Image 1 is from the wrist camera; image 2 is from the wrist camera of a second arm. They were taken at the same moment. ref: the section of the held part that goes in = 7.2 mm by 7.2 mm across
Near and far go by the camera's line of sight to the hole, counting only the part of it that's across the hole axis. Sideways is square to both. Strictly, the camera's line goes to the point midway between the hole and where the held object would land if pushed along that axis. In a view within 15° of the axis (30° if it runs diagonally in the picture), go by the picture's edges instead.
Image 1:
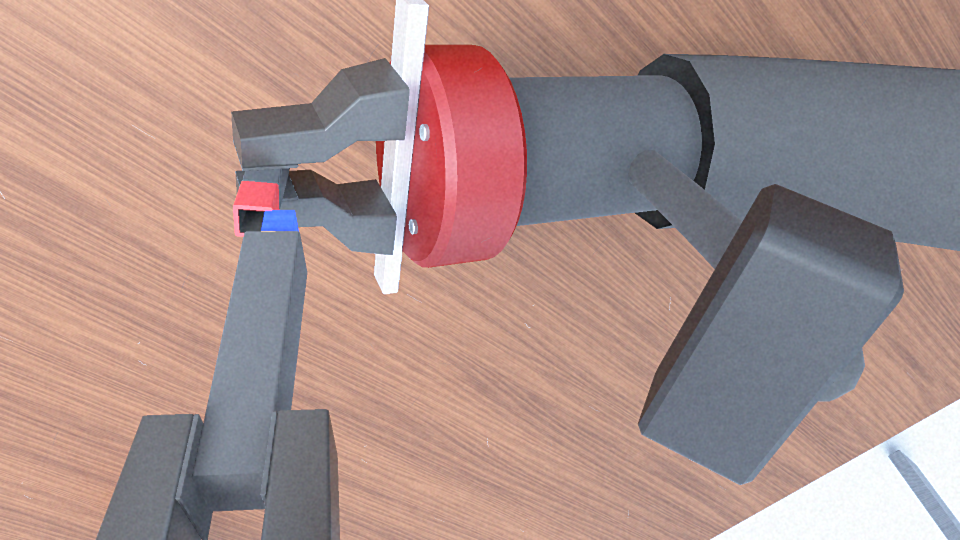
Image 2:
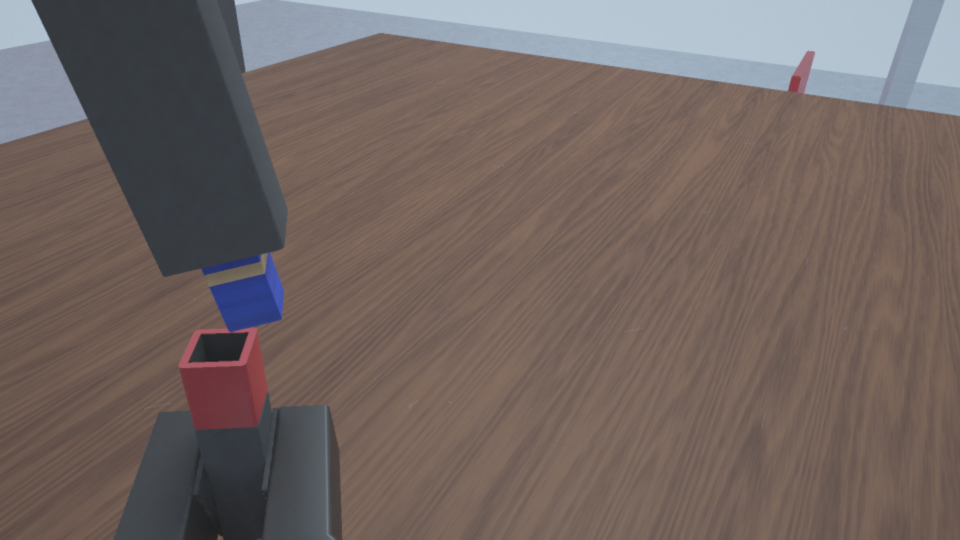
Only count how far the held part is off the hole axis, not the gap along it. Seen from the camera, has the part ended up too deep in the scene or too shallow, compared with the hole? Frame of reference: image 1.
Too shallow

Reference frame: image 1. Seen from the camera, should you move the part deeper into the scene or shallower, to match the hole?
Deeper

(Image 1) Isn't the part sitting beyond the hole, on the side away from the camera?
No

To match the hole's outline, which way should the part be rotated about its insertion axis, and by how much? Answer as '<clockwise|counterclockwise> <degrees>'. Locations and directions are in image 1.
clockwise 6

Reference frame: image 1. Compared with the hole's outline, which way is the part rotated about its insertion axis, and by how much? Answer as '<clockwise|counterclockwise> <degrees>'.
counterclockwise 6

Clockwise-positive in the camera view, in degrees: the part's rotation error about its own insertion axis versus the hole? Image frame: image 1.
-6°

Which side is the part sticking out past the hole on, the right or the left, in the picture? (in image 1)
right

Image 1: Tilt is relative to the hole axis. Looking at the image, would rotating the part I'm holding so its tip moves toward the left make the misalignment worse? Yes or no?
Yes

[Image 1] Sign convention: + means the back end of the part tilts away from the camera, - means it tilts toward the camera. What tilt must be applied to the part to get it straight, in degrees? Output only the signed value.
-10
